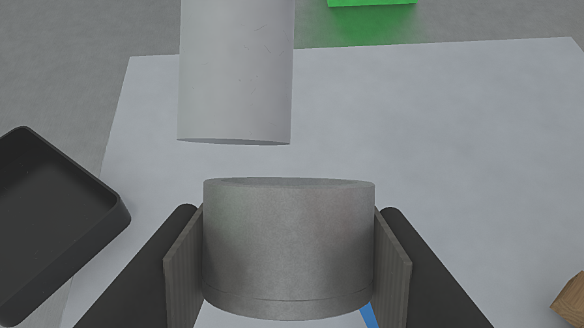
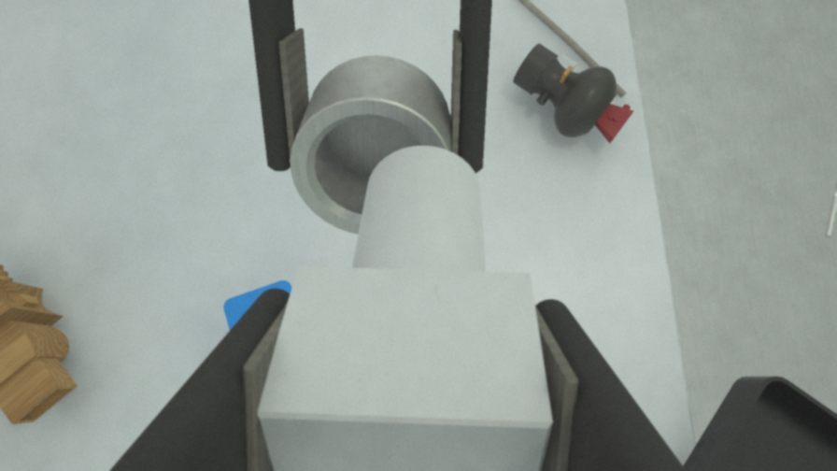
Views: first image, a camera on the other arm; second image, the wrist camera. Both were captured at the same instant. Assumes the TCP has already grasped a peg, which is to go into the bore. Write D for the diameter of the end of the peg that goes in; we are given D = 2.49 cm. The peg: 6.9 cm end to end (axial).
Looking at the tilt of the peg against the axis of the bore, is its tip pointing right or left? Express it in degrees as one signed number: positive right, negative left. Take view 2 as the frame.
1
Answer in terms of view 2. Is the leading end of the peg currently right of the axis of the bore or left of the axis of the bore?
Right
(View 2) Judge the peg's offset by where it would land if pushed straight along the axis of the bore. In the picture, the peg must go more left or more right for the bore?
More left
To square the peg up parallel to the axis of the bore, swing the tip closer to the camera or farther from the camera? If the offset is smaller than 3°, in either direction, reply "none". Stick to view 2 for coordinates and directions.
none
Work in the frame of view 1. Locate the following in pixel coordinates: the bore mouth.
x=289, y=180
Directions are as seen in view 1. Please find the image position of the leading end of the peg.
x=234, y=142
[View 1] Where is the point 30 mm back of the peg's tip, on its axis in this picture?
x=238, y=7
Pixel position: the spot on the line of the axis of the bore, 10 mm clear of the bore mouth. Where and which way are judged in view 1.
x=290, y=136
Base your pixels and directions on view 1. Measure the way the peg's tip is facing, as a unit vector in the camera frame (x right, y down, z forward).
[-0.03, 1.00, 0.00]
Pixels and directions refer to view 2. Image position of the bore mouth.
x=371, y=173
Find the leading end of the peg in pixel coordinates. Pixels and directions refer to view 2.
x=423, y=195
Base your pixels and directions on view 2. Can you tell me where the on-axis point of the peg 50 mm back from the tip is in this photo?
x=412, y=379
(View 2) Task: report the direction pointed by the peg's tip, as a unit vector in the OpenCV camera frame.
[0.04, -0.63, 0.78]
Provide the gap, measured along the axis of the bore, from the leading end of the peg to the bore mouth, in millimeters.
8.4 mm
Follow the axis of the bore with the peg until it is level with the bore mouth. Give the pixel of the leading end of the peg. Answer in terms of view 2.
x=424, y=174
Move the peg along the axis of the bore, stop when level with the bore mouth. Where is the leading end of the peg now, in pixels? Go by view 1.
x=233, y=179
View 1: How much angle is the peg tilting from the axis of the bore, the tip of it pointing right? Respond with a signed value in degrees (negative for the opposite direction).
-1
